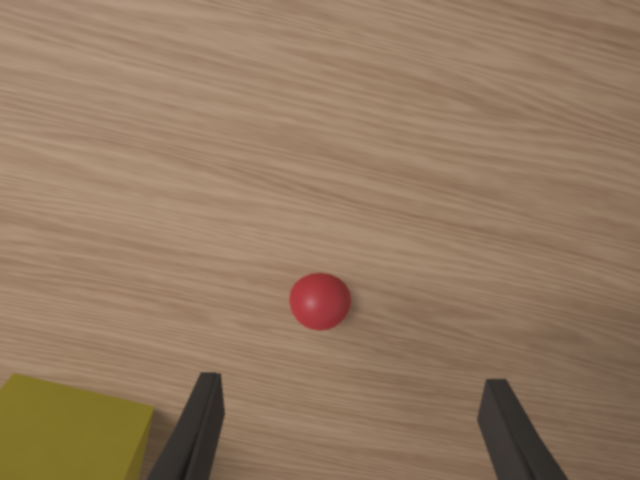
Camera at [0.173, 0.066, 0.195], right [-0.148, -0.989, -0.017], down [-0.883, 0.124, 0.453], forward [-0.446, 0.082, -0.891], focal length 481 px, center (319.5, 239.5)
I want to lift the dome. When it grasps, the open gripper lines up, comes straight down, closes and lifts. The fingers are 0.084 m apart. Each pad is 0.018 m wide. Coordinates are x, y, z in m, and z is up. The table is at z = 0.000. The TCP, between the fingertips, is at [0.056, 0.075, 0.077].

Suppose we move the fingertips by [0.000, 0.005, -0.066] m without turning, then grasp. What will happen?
It slips out as the fingers close.

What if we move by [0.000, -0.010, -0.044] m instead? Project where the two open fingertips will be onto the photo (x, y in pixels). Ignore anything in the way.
[269, 312] and [476, 316]

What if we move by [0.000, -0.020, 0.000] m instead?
[282, 387] and [542, 393]

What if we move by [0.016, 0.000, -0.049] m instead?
[238, 274] and [446, 278]

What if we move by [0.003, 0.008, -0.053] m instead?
[228, 298] and [427, 302]

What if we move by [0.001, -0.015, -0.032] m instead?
[278, 326] and [498, 330]

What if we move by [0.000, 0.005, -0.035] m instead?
[227, 329] and [442, 334]

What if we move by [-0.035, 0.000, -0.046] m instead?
[262, 376] and [451, 381]
